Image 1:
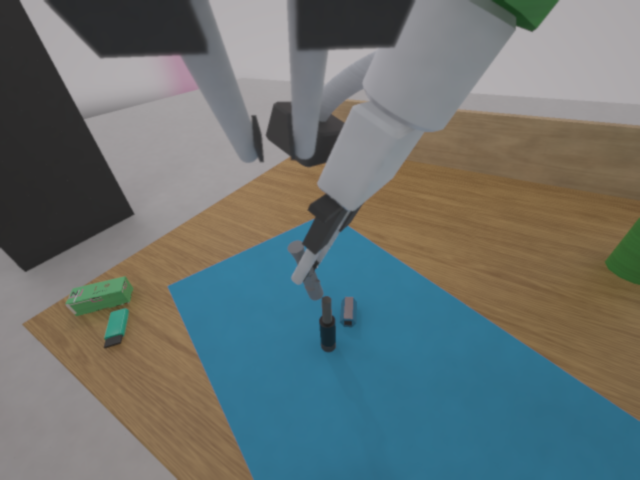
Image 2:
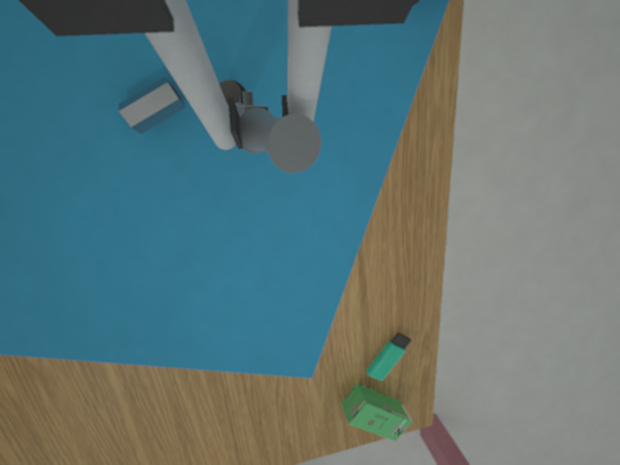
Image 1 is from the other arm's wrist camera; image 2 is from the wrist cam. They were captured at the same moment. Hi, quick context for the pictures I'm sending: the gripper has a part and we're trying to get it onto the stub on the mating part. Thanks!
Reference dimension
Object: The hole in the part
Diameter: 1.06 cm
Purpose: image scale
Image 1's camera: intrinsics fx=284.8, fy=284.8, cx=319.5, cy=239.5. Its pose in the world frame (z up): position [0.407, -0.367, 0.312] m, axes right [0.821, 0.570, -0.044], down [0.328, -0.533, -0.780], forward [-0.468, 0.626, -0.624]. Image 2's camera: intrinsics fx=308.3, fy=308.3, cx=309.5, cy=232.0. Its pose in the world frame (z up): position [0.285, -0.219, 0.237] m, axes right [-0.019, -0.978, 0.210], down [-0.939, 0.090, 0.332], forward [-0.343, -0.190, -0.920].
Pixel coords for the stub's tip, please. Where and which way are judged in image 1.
[326, 299]
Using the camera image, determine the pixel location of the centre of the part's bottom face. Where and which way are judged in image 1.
[316, 294]
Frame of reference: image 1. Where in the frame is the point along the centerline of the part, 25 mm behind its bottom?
[310, 279]
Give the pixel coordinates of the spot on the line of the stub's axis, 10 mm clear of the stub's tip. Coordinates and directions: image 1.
[326, 292]
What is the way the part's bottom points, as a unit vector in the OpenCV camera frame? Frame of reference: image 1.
[0.23, 0.68, 0.70]
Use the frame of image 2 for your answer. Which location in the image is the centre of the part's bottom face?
[234, 121]
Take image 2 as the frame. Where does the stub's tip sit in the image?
[229, 92]
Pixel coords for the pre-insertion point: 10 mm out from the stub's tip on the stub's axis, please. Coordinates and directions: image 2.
[228, 90]
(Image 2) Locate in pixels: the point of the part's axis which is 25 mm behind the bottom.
[248, 126]
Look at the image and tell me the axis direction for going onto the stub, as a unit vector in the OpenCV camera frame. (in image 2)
[-0.21, -0.33, 0.92]
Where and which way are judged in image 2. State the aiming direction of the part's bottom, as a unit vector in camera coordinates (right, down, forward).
[-0.41, -0.38, 0.83]
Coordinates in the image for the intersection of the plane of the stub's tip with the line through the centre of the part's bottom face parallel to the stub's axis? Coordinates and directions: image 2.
[234, 121]
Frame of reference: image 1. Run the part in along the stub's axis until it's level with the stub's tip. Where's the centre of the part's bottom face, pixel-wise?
[316, 295]
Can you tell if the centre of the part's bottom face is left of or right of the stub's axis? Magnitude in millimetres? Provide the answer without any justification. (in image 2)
1.3 mm right
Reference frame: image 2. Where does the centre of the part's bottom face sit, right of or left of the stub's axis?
right
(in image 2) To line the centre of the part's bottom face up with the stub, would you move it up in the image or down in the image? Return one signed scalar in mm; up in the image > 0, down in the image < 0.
11.6
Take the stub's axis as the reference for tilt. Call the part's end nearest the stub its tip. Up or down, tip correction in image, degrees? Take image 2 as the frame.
Down 4°
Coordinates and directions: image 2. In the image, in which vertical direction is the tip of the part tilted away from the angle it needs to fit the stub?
Up
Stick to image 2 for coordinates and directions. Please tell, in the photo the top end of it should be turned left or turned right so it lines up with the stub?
left
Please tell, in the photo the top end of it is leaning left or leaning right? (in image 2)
right
